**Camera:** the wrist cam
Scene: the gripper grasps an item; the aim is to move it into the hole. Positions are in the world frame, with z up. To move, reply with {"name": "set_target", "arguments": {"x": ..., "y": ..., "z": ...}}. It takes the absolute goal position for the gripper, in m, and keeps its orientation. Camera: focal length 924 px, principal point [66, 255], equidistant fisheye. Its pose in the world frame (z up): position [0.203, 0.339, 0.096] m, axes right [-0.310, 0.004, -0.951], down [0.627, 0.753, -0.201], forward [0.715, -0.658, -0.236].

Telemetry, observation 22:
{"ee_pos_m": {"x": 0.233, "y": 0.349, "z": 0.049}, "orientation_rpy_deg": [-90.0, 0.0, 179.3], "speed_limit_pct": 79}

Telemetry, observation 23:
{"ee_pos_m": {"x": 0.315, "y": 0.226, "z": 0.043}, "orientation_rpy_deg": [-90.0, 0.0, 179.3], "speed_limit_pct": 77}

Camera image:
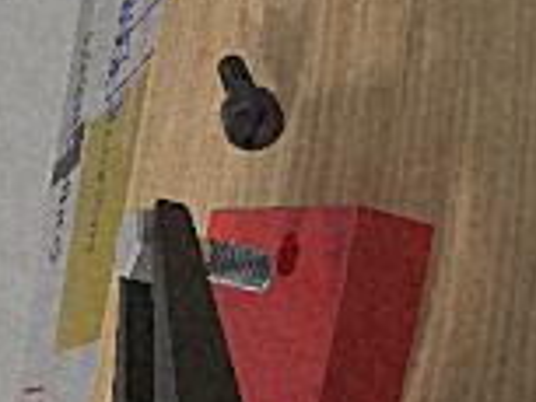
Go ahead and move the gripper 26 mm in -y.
{"name": "set_target", "arguments": {"x": 0.315, "y": 0.200, "z": 0.043}}
